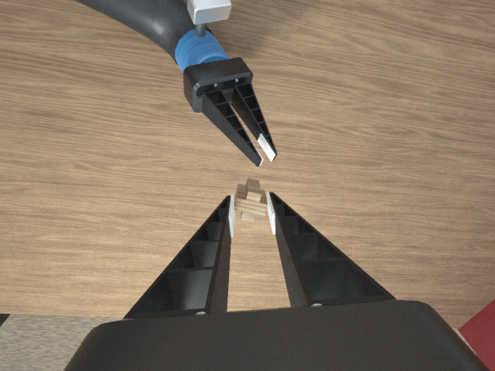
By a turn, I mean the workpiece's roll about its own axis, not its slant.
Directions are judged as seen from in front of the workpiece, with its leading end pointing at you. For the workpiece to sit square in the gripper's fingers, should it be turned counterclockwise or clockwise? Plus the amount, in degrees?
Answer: clockwise, 18 deg
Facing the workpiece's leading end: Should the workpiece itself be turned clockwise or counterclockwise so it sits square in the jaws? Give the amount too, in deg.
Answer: clockwise, 18 deg
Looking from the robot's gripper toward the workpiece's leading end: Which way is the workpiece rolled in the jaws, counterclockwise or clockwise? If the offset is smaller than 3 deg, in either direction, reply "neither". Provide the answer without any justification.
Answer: clockwise
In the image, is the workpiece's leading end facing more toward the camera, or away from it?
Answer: away
